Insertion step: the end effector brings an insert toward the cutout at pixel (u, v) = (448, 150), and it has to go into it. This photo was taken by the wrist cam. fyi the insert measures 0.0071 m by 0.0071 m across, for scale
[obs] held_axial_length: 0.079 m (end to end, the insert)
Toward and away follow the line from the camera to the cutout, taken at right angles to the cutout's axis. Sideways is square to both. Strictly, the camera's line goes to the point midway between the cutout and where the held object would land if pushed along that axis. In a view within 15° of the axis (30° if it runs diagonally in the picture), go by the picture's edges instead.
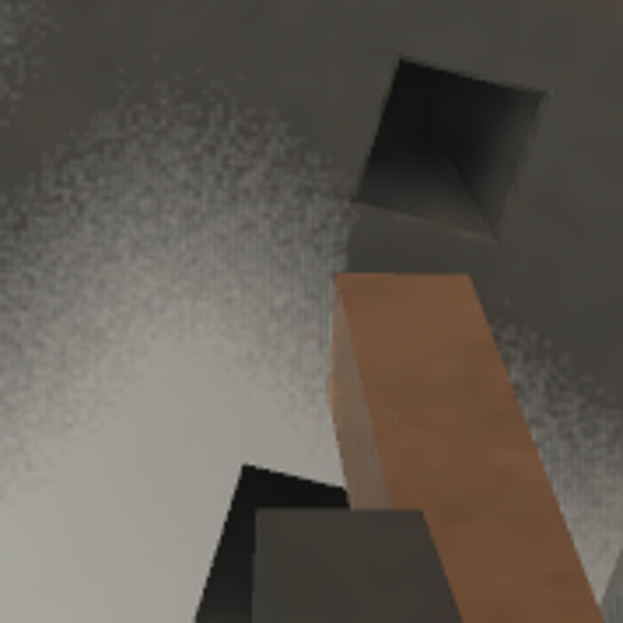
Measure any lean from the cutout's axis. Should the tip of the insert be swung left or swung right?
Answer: It should be swung left.
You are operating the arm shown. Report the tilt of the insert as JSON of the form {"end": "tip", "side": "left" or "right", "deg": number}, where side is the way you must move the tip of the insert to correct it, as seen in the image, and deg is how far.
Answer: {"end": "tip", "side": "left", "deg": 2}
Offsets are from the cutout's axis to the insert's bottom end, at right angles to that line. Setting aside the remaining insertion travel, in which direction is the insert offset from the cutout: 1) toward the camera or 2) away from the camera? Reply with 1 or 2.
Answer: 2
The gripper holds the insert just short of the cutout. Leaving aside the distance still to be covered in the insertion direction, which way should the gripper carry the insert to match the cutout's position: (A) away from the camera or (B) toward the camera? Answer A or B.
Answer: B
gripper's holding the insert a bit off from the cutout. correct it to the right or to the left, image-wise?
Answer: to the right
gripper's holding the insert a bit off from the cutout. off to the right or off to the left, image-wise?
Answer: to the left
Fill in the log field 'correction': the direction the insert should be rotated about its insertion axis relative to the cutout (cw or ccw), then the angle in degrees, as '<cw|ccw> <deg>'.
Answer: cw 14
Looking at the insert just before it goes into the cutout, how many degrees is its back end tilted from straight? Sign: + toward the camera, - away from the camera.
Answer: +2°
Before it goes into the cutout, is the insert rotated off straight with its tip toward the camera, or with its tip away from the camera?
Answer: It's rotated with its tip away from the camera.
